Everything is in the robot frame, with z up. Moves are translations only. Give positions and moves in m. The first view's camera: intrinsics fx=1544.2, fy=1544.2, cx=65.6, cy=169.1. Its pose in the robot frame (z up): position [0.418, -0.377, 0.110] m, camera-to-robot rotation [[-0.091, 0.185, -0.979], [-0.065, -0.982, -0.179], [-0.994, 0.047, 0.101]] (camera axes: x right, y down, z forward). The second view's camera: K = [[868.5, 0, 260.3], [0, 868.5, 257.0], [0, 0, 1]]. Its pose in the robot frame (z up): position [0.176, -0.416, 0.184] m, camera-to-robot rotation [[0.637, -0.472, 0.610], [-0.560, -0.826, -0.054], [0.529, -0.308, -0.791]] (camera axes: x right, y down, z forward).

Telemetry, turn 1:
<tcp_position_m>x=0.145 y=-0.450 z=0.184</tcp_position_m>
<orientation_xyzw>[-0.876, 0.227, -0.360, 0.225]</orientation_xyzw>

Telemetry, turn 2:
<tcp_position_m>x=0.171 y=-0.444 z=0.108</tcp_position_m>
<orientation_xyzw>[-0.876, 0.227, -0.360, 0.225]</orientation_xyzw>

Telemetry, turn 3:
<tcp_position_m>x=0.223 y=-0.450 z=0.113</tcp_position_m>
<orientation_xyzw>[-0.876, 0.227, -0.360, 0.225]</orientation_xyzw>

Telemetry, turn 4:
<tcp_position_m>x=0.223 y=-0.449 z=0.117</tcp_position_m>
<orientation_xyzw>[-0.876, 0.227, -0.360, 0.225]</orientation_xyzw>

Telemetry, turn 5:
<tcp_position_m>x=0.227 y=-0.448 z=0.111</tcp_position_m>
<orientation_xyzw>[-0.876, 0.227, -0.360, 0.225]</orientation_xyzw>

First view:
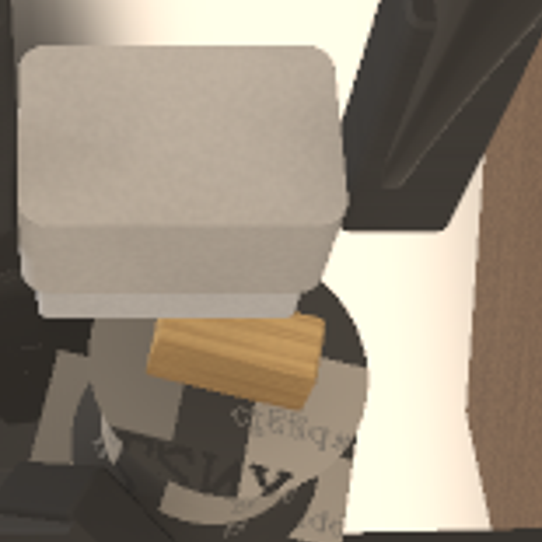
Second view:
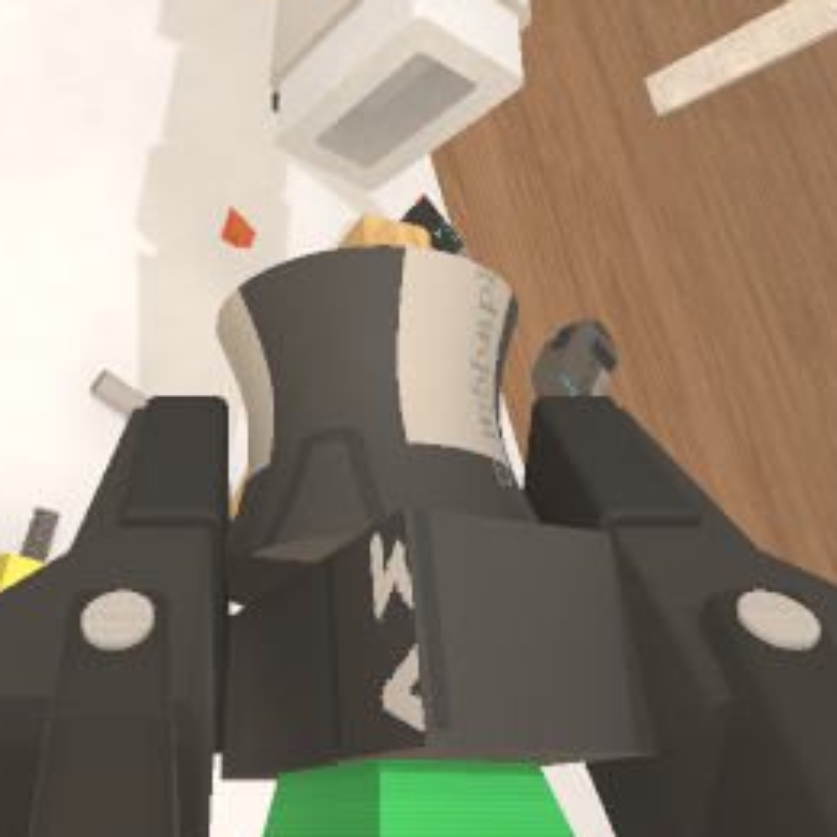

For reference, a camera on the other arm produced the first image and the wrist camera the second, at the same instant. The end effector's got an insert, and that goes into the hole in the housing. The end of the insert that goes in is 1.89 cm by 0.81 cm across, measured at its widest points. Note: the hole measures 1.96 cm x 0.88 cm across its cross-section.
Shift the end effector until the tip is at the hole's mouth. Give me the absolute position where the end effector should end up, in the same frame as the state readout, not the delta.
x=0.237 y=-0.436 z=0.119
